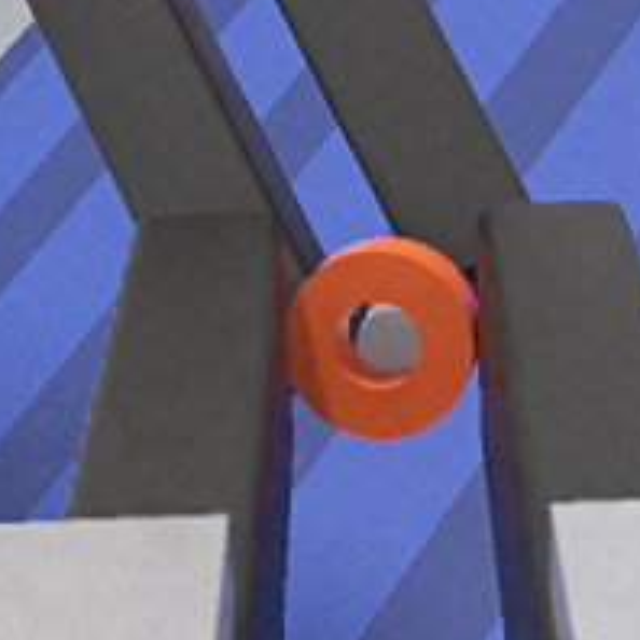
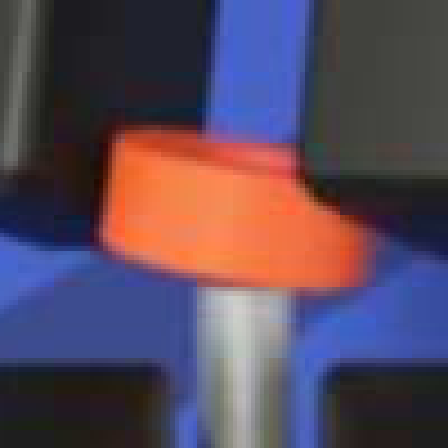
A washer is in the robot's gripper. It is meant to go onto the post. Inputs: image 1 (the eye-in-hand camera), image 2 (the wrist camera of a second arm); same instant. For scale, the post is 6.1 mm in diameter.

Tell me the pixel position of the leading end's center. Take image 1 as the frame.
(389, 328)
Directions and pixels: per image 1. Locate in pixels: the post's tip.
(391, 344)
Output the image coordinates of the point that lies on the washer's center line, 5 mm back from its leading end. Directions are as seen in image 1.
(380, 342)
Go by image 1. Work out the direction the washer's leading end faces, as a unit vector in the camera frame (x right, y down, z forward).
[0.16, -0.13, 0.98]
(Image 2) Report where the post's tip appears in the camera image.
(245, 279)
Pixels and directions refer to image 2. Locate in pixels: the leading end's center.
(234, 260)
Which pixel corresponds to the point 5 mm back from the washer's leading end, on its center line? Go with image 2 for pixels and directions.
(247, 178)
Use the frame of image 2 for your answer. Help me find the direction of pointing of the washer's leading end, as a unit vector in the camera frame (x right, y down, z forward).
[-0.15, 0.97, 0.16]
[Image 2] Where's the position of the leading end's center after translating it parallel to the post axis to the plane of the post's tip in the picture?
(234, 284)
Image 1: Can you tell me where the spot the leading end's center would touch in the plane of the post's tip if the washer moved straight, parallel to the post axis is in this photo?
(390, 327)
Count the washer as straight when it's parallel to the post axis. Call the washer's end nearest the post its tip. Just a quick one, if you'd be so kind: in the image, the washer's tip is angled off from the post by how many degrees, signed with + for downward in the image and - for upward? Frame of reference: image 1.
-6.5°
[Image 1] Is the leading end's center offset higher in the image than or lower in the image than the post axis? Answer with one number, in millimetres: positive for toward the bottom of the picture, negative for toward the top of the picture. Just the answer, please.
-2
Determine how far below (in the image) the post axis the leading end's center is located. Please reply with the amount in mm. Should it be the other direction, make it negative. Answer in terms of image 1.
-2
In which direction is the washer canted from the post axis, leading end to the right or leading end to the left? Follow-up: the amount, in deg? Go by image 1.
7.1° right
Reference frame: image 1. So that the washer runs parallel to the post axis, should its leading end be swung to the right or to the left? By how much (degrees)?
7.1° left
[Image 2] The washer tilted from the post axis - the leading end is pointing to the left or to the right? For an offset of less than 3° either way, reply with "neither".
left
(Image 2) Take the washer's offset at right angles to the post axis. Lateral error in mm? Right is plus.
-1 mm
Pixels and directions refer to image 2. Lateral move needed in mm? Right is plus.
1 mm
